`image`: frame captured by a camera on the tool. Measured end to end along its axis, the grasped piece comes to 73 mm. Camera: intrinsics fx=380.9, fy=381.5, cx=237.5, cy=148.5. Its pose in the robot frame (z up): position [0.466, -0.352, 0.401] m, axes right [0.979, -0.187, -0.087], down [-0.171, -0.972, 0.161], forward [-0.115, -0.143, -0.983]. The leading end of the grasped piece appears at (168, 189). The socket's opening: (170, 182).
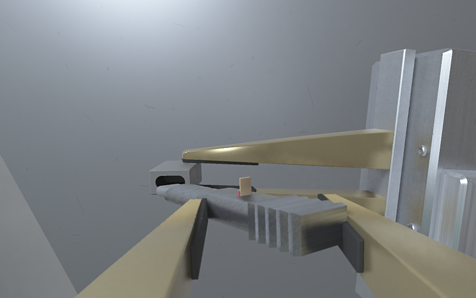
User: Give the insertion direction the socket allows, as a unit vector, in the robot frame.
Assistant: [-0.01, -0.03, -1.00]
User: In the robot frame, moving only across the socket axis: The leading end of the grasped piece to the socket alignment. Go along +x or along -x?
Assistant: -x
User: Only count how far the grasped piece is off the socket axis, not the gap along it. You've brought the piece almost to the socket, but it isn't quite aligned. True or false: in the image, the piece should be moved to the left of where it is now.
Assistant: True
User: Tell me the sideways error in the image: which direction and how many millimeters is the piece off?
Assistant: Right, 2 mm
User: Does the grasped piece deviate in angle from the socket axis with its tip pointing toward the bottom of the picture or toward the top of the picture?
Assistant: down
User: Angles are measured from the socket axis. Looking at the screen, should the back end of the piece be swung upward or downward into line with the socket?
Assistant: downward
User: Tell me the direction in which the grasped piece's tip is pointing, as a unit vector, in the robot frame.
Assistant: [-0.66, 0.02, -0.75]
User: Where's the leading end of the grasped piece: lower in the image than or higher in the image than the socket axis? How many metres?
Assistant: 0.000 m
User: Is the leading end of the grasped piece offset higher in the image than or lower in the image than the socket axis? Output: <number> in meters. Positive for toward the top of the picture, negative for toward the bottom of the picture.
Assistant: 0.000
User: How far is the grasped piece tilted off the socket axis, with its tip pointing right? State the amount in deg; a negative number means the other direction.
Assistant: -40
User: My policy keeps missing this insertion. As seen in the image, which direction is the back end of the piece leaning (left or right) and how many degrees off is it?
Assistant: Right, 40 degrees
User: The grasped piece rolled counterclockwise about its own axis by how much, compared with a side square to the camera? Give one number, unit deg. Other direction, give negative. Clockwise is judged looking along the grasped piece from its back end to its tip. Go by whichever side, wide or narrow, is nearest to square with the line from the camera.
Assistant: +20
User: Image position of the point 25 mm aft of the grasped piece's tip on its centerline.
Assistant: (204, 198)
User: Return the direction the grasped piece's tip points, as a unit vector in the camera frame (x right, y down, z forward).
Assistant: [-0.58, -0.02, 0.81]
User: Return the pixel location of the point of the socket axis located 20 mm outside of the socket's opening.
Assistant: (154, 195)
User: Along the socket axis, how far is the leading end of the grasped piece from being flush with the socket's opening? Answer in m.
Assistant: 0.011 m
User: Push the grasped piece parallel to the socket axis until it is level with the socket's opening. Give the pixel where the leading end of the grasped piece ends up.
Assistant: (176, 182)
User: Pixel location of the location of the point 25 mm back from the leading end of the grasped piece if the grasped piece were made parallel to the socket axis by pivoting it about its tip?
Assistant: (146, 209)
